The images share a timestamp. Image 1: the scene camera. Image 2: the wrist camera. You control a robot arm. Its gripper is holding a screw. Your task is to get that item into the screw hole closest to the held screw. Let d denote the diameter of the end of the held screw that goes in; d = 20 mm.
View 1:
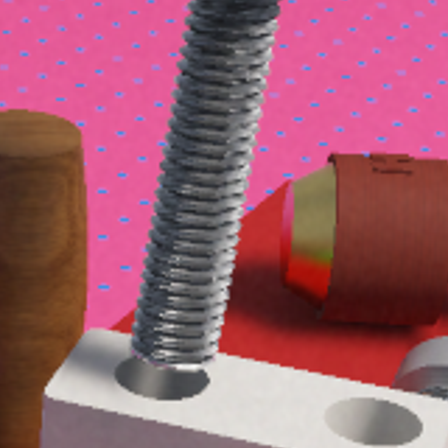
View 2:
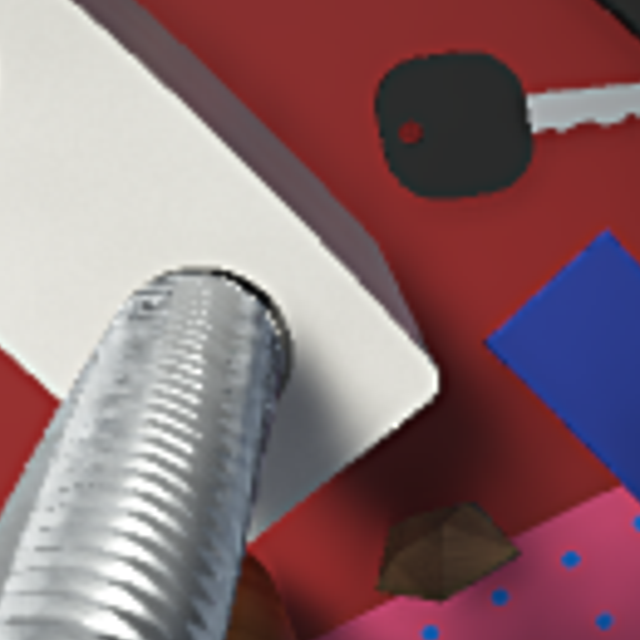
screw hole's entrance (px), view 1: [161, 376]
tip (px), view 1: [172, 354]
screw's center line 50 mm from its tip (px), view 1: [210, 141]
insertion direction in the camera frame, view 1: [-0.02, 0.85, 0.52]
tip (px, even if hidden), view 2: [195, 351]
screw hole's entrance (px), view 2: [201, 353]
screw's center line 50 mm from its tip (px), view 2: [118, 555]
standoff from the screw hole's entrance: 7.0 mm
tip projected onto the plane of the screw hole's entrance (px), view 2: [197, 334]
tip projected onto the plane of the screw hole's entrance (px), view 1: [169, 381]
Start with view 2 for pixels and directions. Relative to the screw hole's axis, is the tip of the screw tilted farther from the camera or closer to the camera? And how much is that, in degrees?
closer, 3 deg
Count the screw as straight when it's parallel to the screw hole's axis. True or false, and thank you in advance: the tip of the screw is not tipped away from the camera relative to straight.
True
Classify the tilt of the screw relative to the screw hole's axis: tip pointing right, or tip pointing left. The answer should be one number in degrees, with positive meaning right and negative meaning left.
+6
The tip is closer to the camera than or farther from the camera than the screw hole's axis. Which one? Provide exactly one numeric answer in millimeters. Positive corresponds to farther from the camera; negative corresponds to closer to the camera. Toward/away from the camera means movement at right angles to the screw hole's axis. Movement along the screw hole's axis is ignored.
-2.4
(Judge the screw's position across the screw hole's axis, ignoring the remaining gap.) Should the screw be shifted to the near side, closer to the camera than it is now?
No
